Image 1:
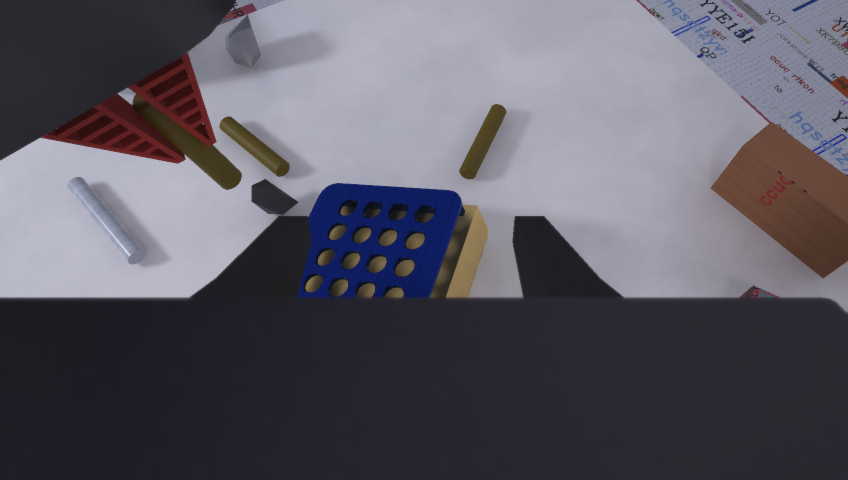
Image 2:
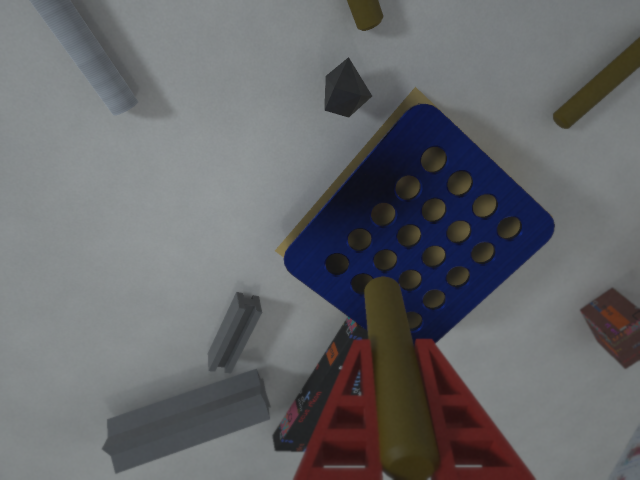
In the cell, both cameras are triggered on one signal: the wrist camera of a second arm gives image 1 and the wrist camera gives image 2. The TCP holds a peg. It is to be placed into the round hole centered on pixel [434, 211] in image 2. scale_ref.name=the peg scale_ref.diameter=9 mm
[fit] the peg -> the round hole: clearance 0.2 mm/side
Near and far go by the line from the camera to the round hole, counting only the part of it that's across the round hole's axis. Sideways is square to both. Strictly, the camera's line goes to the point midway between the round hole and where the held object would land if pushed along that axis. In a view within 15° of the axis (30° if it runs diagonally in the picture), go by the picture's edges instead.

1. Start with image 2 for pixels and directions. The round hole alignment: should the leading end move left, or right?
Right
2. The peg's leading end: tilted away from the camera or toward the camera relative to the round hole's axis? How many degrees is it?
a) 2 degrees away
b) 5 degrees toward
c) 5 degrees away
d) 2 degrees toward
b
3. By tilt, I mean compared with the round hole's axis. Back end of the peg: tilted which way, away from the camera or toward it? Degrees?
Away from the camera, 5°
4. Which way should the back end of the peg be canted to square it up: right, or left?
It should be canted right.
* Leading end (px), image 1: (232, 181)
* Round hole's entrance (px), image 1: (360, 233)
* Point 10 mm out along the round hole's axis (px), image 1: (351, 220)
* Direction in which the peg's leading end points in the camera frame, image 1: [0.31, 0.45, 0.84]
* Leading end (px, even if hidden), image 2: (382, 289)
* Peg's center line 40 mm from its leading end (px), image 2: (403, 425)
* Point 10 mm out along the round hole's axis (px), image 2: (440, 219)
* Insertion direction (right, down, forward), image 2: [0.01, -0.36, 0.93]
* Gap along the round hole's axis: 60.2 mm
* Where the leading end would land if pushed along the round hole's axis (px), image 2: (365, 215)
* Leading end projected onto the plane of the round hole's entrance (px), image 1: (311, 263)
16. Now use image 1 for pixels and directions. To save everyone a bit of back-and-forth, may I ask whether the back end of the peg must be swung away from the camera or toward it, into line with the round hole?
Away
